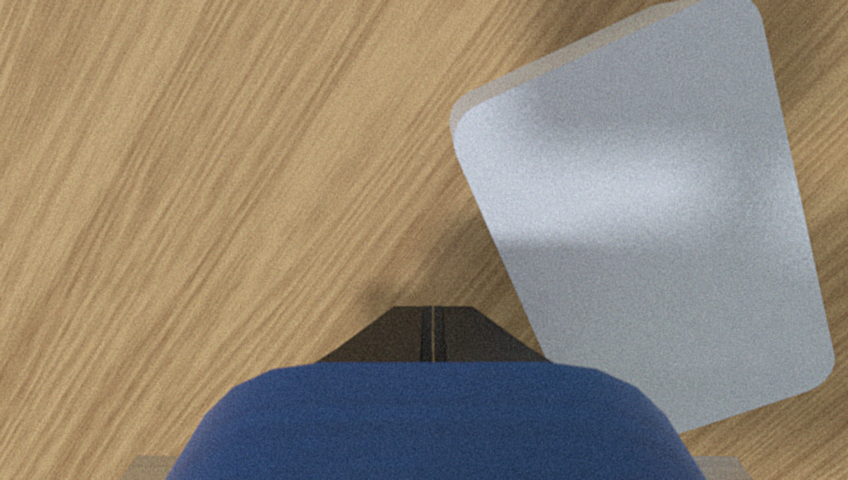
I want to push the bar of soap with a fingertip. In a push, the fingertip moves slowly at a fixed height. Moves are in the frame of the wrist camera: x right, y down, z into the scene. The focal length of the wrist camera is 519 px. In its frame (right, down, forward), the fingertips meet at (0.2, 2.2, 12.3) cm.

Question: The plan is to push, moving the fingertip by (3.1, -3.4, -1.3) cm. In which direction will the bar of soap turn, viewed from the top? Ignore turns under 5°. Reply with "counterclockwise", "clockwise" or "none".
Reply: clockwise

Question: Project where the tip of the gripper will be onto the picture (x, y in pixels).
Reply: (578, 179)
